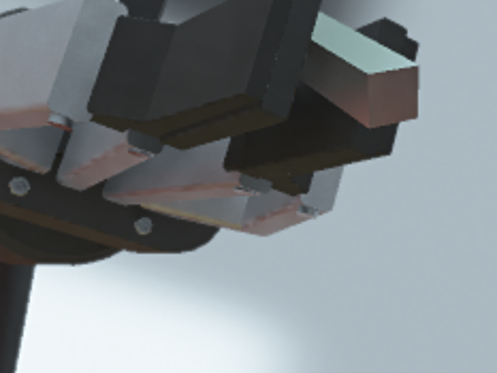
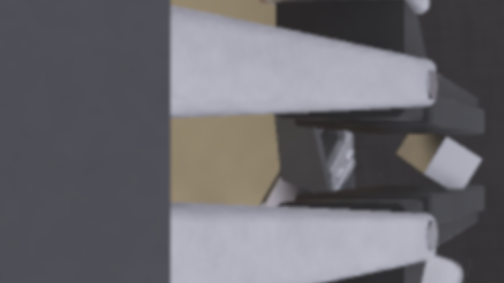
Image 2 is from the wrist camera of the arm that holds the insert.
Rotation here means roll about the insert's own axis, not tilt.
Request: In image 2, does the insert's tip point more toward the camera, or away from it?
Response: away
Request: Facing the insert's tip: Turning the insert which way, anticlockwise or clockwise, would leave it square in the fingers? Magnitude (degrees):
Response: 31 degrees clockwise
